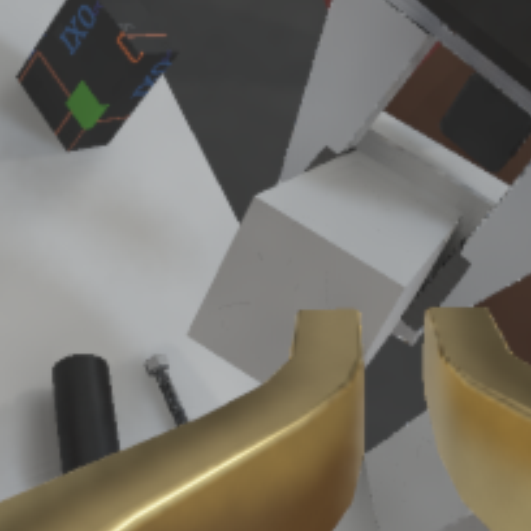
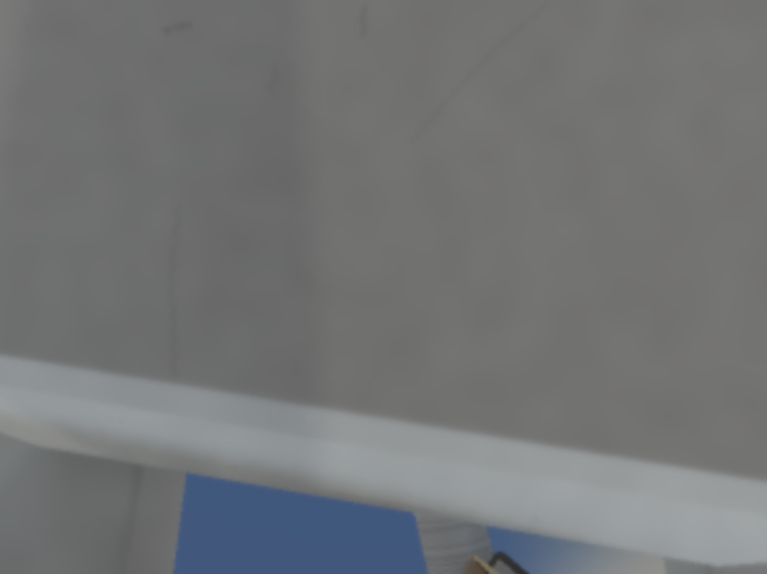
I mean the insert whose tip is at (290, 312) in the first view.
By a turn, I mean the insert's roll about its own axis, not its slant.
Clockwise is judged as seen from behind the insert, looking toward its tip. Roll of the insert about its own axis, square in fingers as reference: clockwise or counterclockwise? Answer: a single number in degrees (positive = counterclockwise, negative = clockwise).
-9

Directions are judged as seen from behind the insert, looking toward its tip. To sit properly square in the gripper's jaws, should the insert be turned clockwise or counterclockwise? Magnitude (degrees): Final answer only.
9 degrees counterclockwise

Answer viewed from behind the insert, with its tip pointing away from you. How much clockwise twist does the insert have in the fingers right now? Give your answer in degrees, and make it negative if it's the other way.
9
